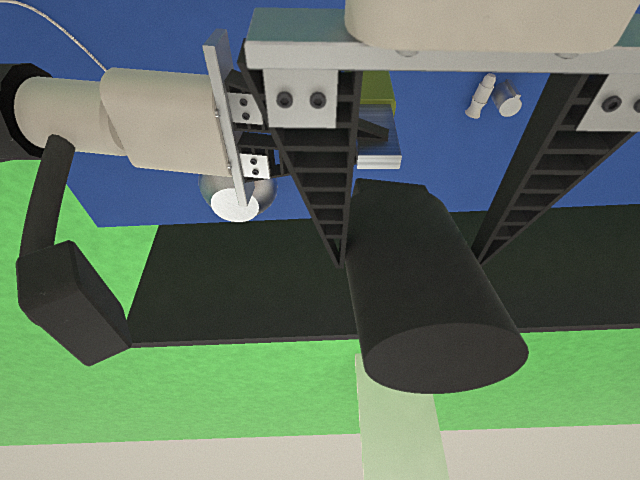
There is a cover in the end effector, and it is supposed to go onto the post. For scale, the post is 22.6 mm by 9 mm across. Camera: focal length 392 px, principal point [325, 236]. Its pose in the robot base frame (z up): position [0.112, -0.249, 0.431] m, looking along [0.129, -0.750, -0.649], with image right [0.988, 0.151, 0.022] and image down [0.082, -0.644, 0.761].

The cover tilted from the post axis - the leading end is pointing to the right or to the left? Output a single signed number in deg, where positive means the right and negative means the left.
-6.8

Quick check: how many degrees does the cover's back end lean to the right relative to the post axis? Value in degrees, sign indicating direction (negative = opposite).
6.8

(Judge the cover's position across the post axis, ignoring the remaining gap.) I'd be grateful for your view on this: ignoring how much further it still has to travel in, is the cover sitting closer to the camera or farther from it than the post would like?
farther

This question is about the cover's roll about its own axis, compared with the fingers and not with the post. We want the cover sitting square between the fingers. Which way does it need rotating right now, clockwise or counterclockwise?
It needs rotating counterclockwise, by 8.4°.

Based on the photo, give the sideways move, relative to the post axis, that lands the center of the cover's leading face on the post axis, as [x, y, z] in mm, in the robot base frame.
[-1.5, 2.0, 0.0]

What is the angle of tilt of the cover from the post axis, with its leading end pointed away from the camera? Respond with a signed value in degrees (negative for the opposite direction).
10.6

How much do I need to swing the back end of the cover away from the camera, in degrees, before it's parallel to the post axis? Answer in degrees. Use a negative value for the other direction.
10.6

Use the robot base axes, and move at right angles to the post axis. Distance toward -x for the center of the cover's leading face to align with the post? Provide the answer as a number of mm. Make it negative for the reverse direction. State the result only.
1.5

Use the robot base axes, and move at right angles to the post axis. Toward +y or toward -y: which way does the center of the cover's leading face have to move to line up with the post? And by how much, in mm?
+y, 2.0 mm

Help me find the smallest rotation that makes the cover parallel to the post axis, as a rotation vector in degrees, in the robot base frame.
[12, -3, 0]

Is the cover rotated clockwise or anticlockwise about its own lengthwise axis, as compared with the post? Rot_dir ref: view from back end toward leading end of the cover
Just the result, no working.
Clockwise

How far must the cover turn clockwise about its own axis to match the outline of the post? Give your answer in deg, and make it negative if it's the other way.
-9.6

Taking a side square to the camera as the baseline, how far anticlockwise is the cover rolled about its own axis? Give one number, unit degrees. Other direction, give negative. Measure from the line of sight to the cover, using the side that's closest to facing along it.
-31.8

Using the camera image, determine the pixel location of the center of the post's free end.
[379, 162]

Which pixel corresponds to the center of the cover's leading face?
[386, 199]

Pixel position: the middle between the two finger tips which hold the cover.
[406, 261]

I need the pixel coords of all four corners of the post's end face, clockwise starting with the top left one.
[358, 155], [402, 155], [399, 169], [356, 169]

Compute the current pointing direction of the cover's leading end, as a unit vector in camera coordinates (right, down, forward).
[-0.08, -0.61, 0.79]

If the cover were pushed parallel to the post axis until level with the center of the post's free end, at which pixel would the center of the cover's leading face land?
[381, 165]

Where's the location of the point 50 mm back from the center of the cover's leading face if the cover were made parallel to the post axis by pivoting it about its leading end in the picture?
[399, 287]

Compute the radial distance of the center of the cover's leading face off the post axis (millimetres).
2.5 mm

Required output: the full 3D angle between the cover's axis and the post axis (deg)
12.5°
